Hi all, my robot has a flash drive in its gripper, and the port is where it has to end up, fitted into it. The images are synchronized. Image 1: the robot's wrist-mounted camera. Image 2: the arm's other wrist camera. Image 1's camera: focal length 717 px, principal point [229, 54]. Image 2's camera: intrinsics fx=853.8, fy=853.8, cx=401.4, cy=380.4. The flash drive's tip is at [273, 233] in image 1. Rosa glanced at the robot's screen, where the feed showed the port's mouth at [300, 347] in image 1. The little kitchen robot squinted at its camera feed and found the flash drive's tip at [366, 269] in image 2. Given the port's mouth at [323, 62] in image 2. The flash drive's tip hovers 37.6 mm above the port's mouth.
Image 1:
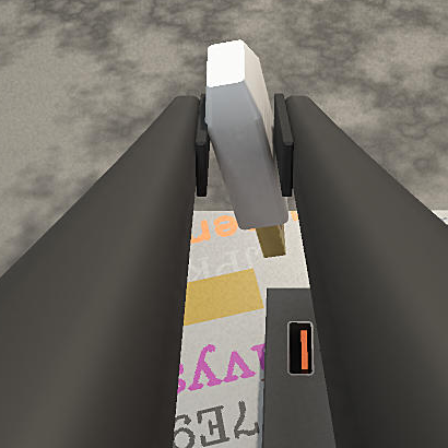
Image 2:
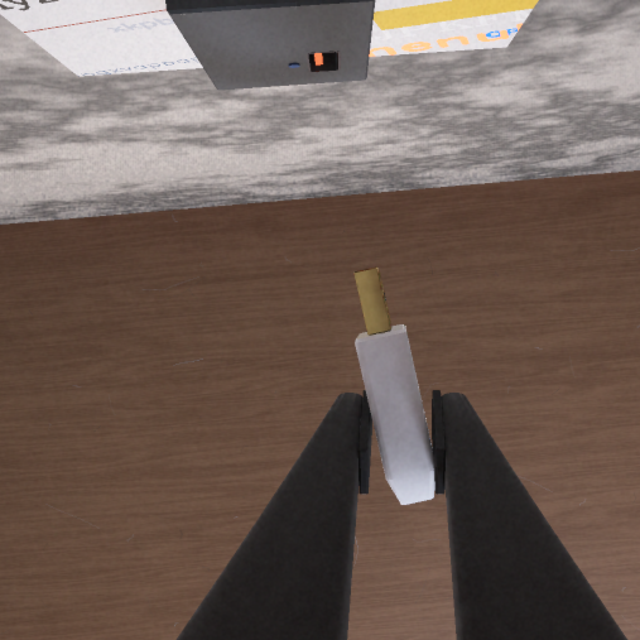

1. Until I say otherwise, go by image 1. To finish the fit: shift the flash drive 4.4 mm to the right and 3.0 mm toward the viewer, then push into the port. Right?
Not yet. Tilt the flash drive's back end 7.7 deg to the right, pivoting on its tip. Twist it 3.9 deg clockwise, as seen from its back end. Then make that move, and guide it straight in.
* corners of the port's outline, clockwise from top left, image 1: [289, 322], [311, 322], [312, 374], [289, 373]
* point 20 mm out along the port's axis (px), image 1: [298, 296]
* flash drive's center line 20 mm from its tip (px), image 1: [254, 164]
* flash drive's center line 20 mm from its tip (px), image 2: [389, 371]
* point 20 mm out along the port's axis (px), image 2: [334, 174]
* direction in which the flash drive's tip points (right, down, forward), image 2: [-0.22, -0.97, -0.12]
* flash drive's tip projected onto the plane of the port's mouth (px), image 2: [348, 64]
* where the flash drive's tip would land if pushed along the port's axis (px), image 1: [280, 336]
